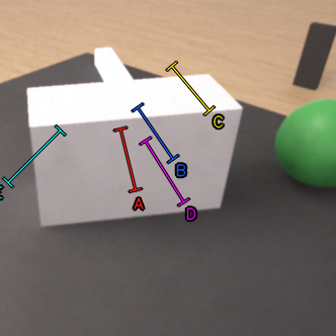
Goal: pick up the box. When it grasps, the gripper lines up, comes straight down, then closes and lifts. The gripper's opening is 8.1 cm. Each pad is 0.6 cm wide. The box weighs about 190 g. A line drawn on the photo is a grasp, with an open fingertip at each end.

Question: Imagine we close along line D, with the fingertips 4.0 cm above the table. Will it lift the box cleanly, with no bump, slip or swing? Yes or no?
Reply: No
